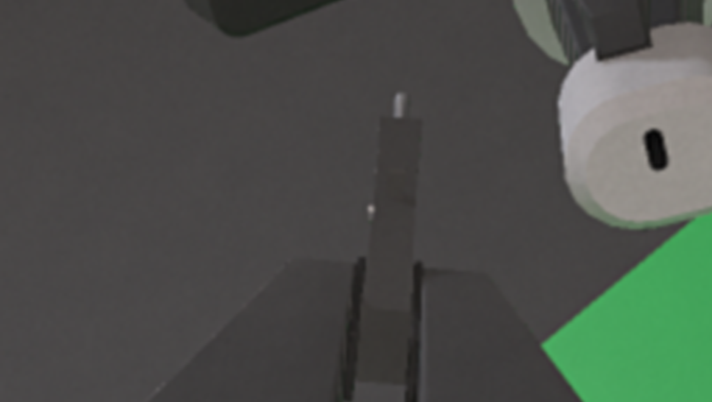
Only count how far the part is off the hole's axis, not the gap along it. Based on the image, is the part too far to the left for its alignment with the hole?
Yes

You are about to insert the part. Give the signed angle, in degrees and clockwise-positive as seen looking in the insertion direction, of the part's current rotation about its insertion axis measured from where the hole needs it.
+21.1°

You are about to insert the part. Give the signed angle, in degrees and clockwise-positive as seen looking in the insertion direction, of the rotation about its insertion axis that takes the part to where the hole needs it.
-21.1°

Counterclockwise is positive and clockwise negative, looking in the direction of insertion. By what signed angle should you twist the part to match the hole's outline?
+21.1°

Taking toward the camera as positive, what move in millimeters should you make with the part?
-7.1 mm
